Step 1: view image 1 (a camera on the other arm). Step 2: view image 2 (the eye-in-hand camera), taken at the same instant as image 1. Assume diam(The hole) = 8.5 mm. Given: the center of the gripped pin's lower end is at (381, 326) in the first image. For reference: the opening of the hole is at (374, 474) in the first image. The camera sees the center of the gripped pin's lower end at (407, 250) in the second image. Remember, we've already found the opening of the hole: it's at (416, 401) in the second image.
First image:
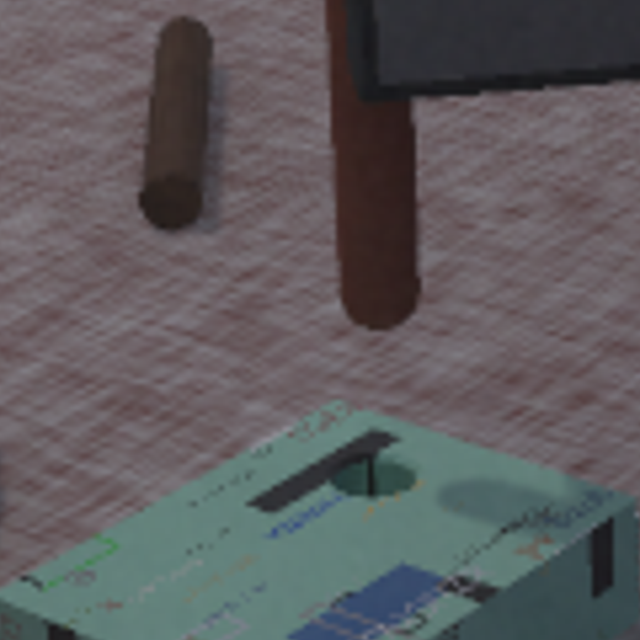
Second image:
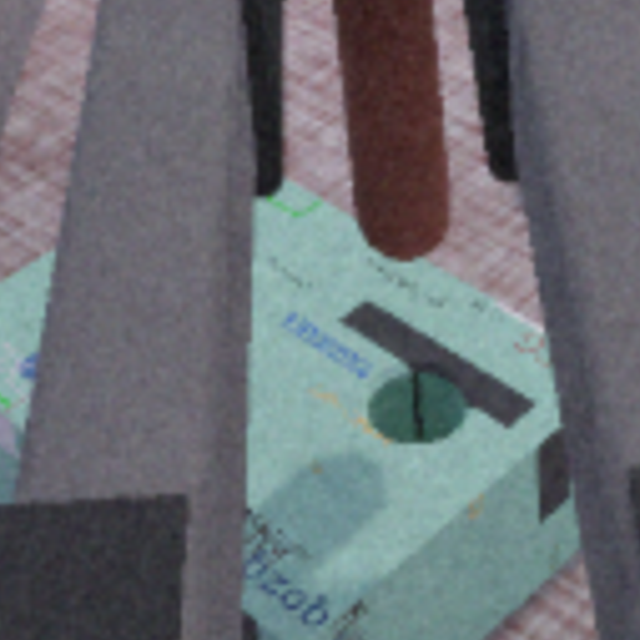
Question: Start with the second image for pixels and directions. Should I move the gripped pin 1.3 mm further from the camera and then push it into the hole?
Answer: Yes. It's already straight, so go ahead.
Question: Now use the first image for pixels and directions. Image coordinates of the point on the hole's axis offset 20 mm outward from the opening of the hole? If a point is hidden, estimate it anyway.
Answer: (366, 293)
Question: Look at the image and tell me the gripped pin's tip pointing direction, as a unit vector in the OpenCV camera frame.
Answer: [0.05, 0.90, 0.43]
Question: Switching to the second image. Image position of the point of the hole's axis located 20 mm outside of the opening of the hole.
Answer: (402, 200)
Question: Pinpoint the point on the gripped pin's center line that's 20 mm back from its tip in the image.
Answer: (386, 37)
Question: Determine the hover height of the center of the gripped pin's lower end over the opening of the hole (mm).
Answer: 16.2 mm
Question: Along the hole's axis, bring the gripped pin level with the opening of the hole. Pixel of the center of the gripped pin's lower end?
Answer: (418, 412)
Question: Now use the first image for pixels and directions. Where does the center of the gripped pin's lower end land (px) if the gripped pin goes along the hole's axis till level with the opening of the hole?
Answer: (387, 472)
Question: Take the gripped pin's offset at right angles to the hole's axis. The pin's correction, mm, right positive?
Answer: -1.3 mm
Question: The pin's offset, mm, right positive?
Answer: 1.3 mm
